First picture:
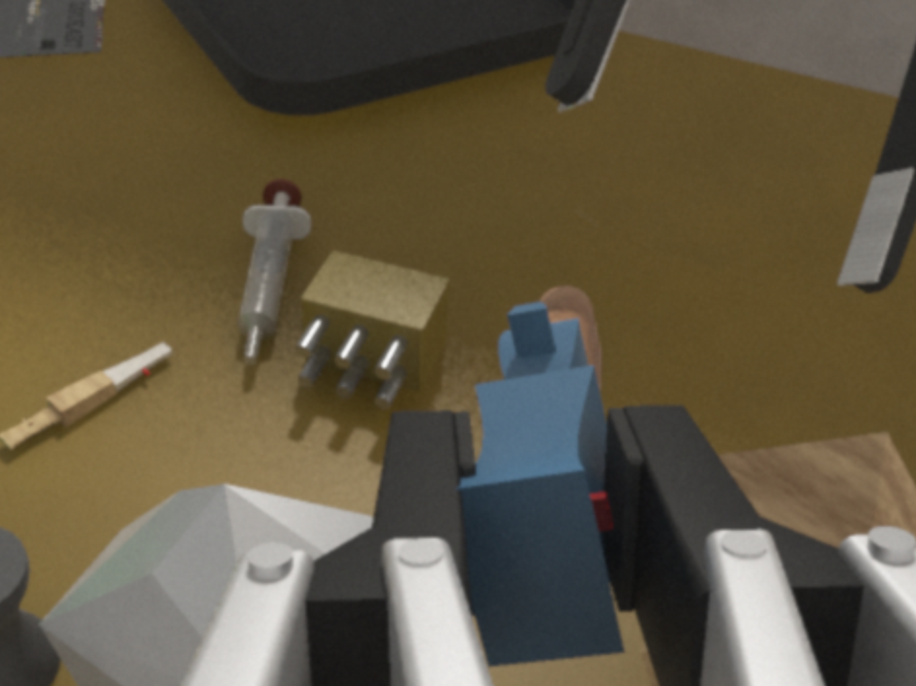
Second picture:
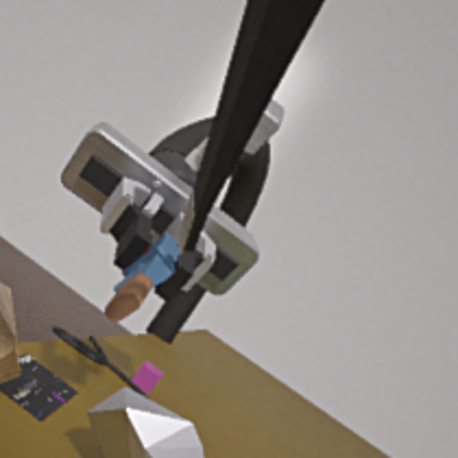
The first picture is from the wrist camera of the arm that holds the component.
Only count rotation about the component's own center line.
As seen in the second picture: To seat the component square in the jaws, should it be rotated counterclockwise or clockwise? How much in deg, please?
13 degrees counterclockwise
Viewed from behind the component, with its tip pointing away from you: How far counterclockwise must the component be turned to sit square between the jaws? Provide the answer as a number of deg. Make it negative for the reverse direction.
-13
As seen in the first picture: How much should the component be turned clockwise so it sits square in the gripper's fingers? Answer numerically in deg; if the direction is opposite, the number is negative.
13
